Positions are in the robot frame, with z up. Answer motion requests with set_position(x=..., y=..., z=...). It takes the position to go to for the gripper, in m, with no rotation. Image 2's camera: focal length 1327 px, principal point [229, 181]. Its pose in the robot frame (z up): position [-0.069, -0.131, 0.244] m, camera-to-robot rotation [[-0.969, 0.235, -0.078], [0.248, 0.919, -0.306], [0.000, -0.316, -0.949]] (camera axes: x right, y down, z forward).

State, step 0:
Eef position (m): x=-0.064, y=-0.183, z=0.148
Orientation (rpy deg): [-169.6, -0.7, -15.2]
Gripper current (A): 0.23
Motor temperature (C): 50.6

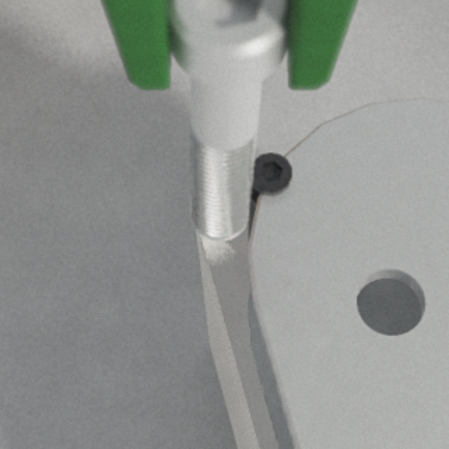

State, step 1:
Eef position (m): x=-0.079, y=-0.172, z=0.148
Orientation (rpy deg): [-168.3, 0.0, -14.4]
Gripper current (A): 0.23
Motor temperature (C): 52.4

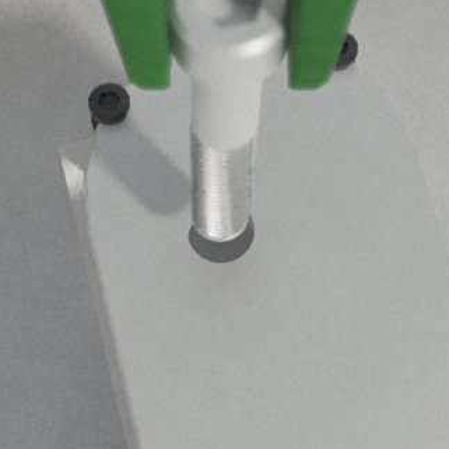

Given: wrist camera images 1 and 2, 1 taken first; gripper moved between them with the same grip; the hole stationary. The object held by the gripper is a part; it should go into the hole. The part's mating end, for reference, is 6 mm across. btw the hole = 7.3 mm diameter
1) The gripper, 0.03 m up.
set_position(x=-0.079, y=-0.172, z=0.178)
